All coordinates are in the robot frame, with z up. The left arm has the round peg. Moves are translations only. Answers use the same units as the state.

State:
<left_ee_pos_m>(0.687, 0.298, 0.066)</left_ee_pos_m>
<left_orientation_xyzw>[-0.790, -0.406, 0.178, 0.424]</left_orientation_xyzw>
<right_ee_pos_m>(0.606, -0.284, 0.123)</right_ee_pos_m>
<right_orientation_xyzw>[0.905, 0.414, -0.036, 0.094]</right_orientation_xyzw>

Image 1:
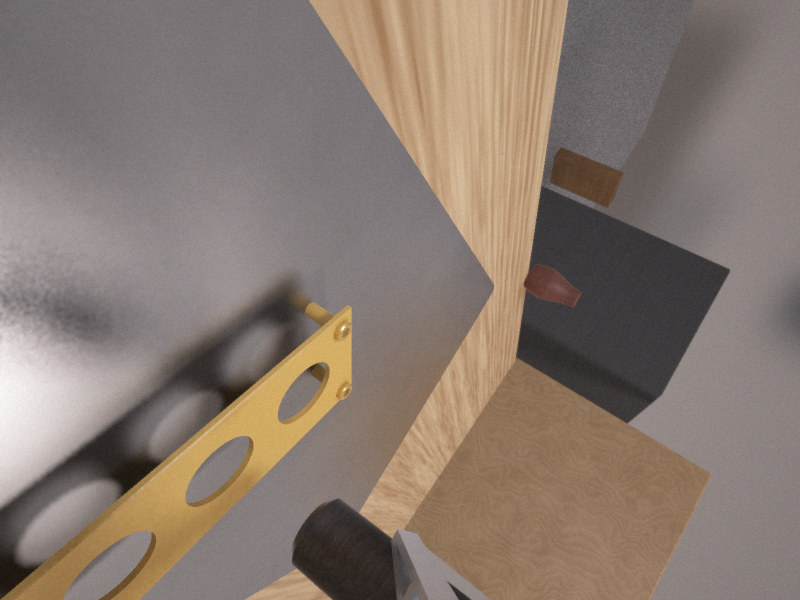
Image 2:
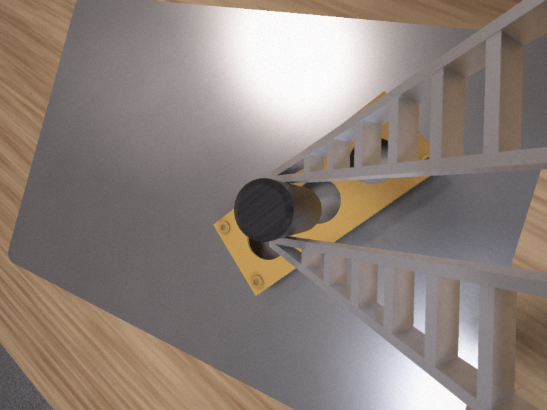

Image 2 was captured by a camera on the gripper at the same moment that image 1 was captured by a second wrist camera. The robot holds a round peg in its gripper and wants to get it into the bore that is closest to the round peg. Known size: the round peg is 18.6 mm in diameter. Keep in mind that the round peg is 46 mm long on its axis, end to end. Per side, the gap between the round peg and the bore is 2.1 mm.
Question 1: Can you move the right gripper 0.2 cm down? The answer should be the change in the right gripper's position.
(0.000, 0.000, -0.002)
